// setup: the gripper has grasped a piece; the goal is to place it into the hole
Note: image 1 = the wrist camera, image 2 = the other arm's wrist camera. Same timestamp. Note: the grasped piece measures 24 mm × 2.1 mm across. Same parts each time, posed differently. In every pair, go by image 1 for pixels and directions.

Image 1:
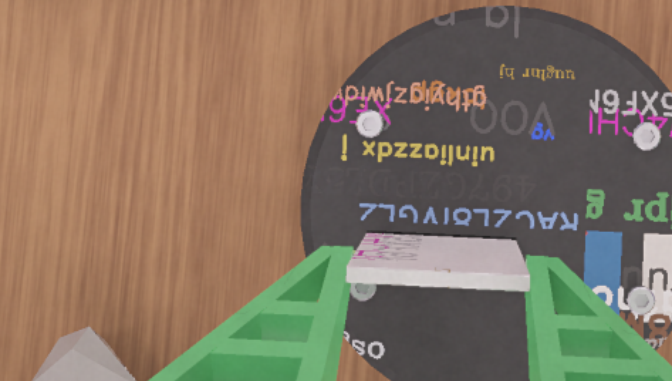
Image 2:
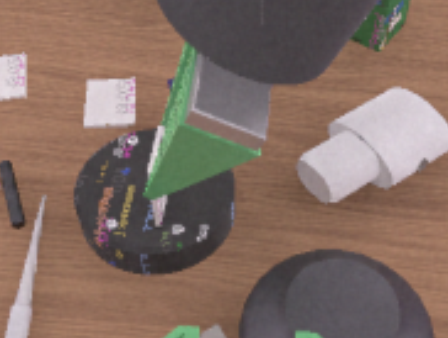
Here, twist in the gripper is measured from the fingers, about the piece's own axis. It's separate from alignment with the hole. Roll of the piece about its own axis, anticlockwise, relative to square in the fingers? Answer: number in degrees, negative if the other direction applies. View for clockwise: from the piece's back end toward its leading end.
0
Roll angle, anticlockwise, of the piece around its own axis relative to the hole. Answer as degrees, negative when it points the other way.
0
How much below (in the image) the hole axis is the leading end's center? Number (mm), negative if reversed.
0
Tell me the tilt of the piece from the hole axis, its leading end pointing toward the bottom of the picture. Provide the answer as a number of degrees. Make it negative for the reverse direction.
0
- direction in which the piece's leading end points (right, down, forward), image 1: [0.03, 0.04, 1.00]

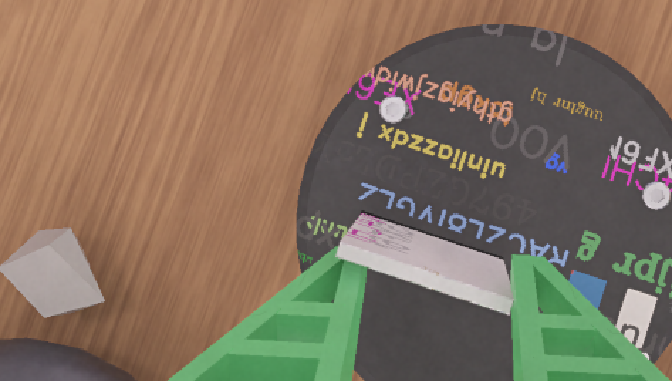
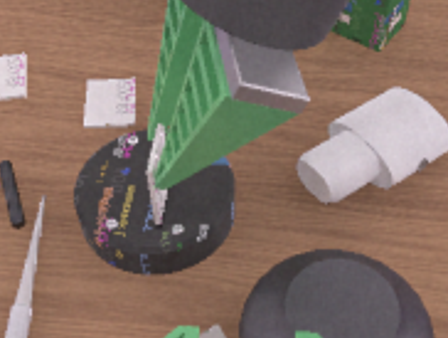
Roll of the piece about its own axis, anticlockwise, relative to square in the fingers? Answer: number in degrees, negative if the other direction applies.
-16
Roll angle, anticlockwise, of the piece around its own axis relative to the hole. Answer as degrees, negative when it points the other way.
0
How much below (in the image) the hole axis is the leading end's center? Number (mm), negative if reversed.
0
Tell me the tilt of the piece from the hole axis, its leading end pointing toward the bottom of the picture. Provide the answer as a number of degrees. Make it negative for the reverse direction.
0
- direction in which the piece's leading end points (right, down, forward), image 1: [0.03, 0.04, 1.00]

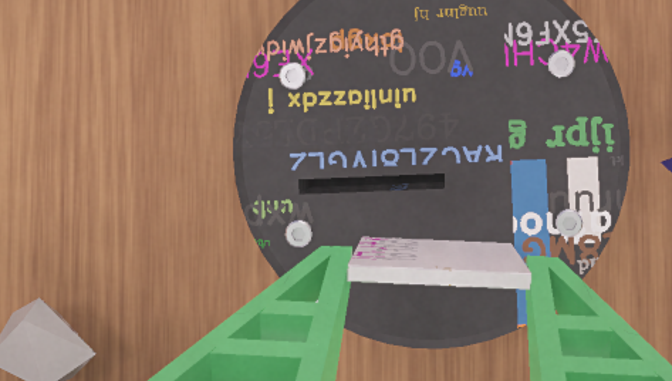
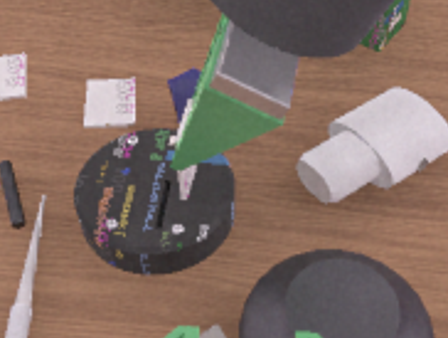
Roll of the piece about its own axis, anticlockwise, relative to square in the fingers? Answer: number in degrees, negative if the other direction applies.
0
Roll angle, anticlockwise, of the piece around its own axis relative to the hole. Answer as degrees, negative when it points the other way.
-5
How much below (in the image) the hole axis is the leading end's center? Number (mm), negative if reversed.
+10
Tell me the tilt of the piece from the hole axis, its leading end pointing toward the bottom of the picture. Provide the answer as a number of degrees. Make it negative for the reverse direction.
+1
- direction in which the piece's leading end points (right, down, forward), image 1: [0.01, 0.07, 1.00]

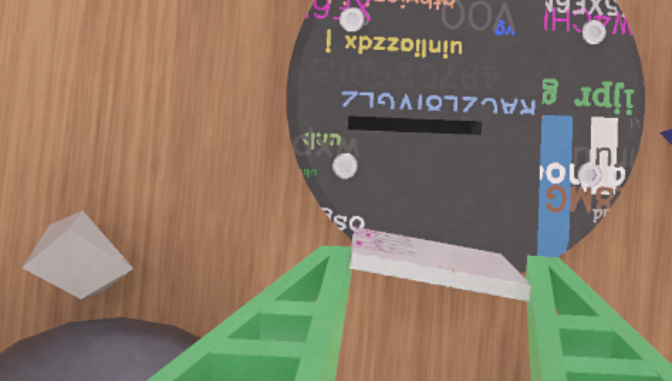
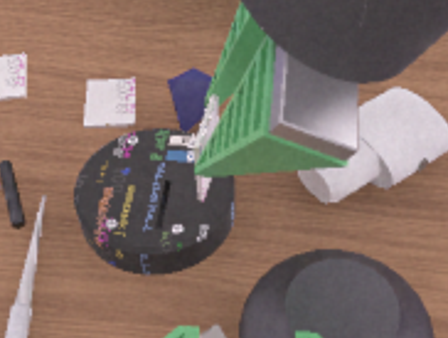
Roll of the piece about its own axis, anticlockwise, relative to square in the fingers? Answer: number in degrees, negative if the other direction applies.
-8
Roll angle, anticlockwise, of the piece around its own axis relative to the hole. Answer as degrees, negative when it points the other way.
-8
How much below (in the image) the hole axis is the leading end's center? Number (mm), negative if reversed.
+19
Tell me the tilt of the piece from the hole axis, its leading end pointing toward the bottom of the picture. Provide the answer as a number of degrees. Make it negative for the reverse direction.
0
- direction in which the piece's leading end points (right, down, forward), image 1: [-0.05, 0.07, 1.00]

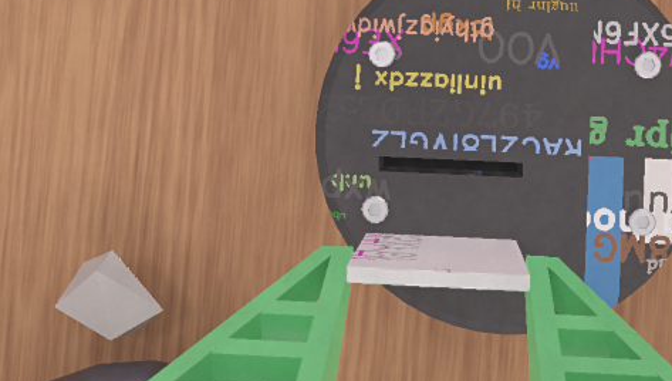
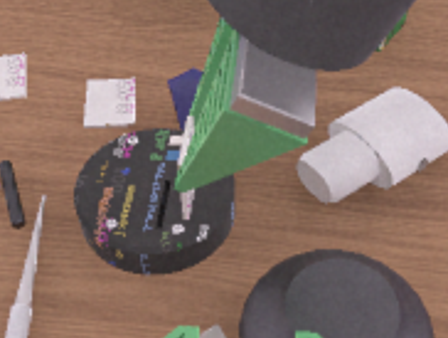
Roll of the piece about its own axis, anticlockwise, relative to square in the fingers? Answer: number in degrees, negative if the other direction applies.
0
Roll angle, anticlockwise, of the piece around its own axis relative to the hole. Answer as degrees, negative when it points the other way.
0
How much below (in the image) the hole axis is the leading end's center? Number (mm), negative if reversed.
+12
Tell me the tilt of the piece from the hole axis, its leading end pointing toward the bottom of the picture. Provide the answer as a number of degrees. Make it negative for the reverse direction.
0
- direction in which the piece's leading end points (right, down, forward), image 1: [0.03, 0.04, 1.00]

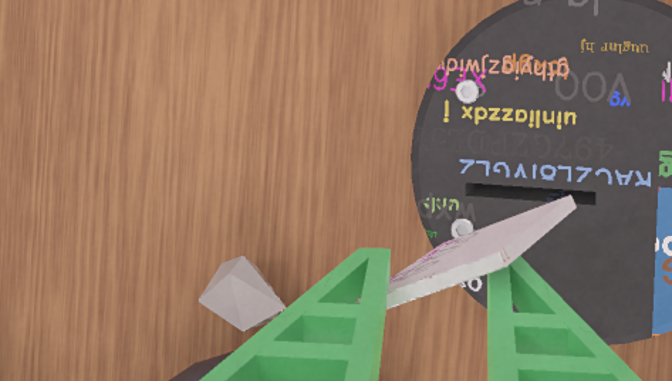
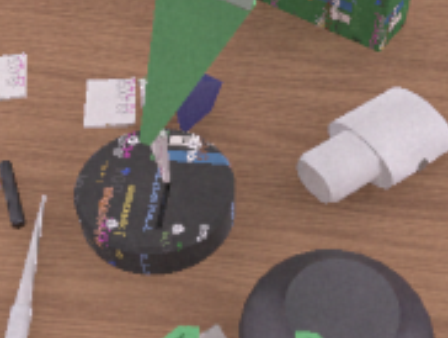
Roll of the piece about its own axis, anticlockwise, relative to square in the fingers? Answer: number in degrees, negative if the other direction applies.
+28
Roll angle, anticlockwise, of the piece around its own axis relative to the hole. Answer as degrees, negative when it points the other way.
+26
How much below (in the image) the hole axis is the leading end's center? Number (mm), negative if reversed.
0
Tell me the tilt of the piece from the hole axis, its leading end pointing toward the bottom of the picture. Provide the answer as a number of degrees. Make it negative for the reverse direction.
-4
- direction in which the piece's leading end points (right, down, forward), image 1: [0.42, -0.10, 0.90]
